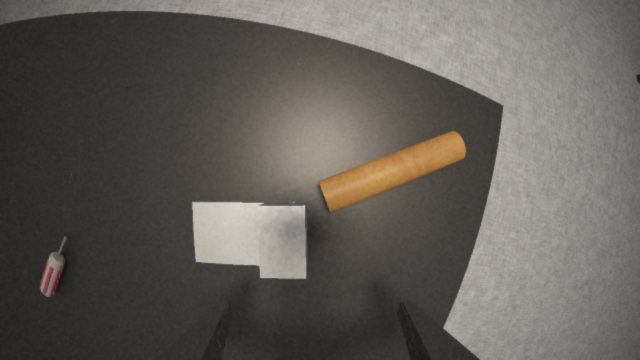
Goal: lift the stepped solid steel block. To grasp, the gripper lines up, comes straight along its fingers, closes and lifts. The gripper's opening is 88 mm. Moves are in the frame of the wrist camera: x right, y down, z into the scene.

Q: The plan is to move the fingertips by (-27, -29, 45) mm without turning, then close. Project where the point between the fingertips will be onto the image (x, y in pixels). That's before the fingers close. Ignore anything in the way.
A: (274, 239)

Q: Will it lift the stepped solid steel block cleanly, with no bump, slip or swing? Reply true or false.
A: true

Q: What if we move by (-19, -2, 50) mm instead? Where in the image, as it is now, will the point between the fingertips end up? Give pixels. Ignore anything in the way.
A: (287, 275)

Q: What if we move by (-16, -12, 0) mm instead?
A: (283, 291)

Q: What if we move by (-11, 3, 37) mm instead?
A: (299, 290)

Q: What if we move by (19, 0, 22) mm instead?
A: (348, 295)

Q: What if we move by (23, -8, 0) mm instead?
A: (361, 297)

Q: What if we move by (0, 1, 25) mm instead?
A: (315, 294)

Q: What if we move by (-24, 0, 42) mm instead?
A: (279, 282)

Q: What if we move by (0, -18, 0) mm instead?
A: (314, 280)
